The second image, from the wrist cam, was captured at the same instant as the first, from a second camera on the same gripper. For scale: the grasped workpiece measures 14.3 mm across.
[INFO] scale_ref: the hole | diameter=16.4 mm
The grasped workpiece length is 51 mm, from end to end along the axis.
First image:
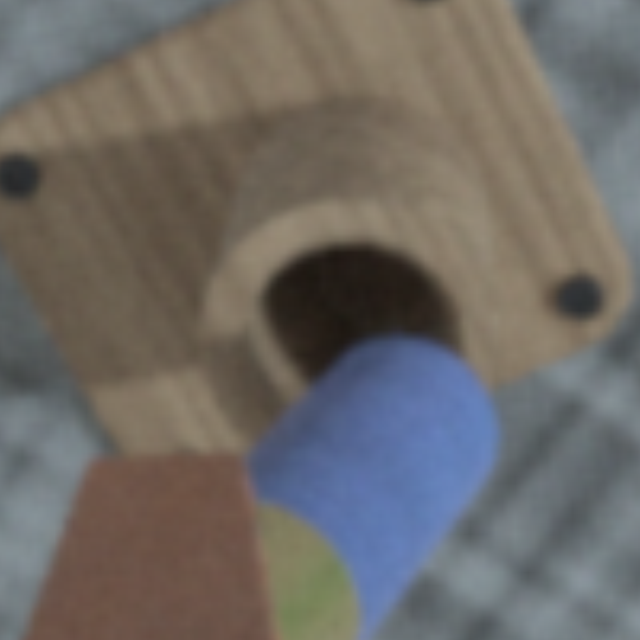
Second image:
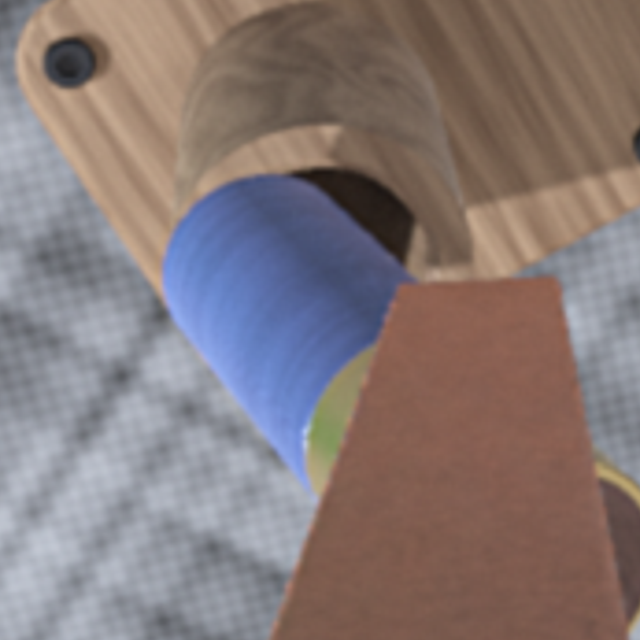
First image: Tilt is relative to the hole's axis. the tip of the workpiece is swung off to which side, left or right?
right
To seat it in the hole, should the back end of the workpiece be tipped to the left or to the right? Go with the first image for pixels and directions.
right
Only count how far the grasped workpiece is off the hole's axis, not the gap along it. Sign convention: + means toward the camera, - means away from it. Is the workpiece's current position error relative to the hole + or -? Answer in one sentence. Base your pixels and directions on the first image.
The error is -.
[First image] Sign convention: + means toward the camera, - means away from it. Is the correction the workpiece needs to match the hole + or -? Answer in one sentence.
The correction is +.
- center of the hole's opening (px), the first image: (349, 344)
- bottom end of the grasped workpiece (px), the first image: (409, 423)
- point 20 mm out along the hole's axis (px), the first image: (339, 445)
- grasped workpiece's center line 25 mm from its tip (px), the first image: (288, 563)
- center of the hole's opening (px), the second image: (323, 268)
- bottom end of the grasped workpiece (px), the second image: (256, 263)
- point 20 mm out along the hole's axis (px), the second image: (332, 382)
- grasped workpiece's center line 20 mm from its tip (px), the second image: (353, 368)
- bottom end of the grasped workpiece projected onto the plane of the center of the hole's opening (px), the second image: (256, 228)
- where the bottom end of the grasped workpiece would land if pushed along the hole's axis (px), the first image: (410, 389)
